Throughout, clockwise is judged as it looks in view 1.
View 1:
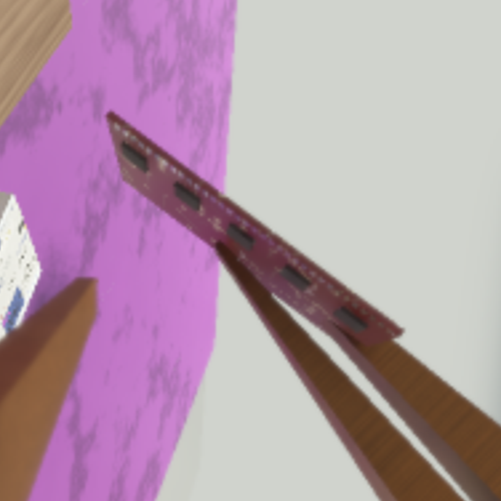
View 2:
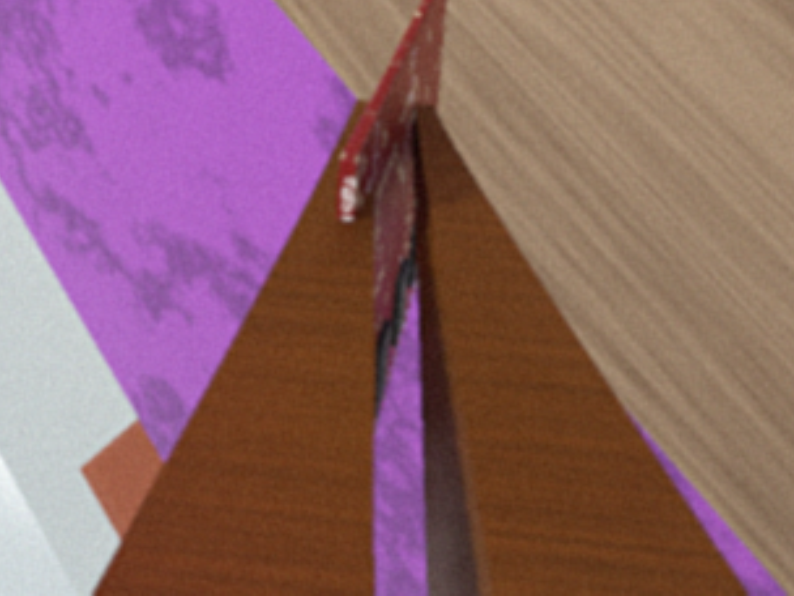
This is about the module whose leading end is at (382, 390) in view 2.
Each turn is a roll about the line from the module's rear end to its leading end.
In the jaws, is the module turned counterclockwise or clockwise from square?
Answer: counterclockwise
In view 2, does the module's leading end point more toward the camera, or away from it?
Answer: away
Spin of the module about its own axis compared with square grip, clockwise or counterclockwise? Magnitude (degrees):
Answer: 11° counterclockwise
